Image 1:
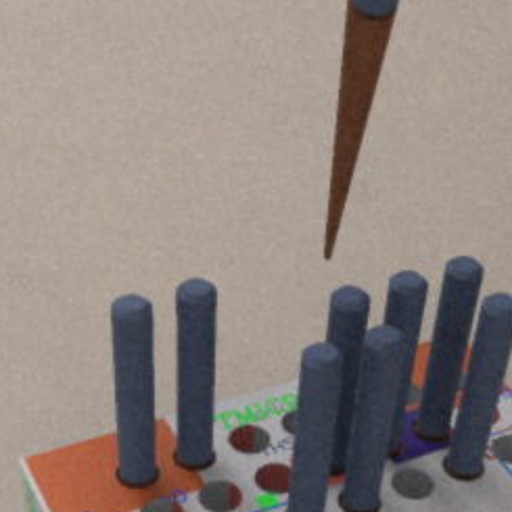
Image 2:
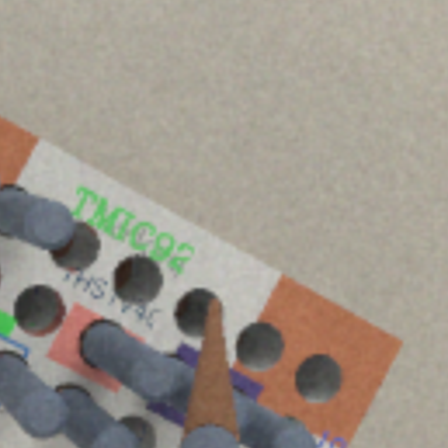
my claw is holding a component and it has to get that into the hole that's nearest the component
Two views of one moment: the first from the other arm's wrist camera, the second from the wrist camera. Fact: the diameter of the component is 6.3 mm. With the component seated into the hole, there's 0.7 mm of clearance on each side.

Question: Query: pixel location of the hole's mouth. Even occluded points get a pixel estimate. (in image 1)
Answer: (302, 423)
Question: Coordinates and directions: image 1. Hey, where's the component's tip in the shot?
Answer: (327, 256)
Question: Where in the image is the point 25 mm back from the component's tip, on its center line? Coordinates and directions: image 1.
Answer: (345, 152)
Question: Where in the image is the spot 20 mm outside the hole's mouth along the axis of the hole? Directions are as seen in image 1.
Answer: (310, 338)
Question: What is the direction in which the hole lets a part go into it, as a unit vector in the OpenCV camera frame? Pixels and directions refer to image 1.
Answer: [-0.07, 0.71, 0.70]
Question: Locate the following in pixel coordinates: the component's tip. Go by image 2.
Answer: (215, 303)
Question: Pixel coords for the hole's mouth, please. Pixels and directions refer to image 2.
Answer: (137, 280)
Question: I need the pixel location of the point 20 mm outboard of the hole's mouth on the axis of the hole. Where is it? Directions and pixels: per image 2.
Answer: (167, 292)
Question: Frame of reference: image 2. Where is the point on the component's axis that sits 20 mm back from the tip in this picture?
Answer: (213, 352)
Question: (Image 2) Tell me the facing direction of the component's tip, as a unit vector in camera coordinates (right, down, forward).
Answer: [-0.01, -0.31, 0.95]
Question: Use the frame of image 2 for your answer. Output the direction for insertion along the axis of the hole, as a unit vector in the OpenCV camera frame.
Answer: [-0.27, -0.12, 0.96]
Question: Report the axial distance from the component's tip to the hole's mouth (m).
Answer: 0.035 m
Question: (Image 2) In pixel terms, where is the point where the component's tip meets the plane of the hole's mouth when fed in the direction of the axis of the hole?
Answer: (156, 279)
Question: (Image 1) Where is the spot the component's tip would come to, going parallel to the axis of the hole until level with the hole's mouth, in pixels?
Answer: (310, 415)
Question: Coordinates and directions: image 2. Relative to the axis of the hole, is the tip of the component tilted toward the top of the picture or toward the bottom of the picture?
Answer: up
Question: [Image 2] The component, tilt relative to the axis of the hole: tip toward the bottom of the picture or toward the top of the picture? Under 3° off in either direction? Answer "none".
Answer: up
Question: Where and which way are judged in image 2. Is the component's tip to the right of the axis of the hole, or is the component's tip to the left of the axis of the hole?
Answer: right
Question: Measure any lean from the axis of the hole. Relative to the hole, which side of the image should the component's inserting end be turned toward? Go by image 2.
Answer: Left
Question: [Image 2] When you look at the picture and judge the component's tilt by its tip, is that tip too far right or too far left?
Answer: The tip is too far right.
